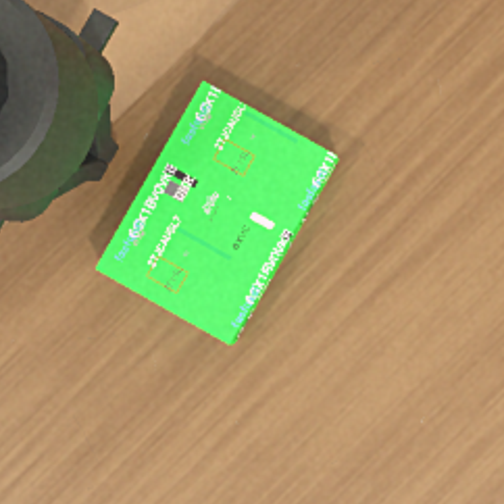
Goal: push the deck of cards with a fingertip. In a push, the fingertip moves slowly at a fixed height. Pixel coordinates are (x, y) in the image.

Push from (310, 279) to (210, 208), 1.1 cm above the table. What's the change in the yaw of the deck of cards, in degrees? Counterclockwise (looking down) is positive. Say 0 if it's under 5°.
0
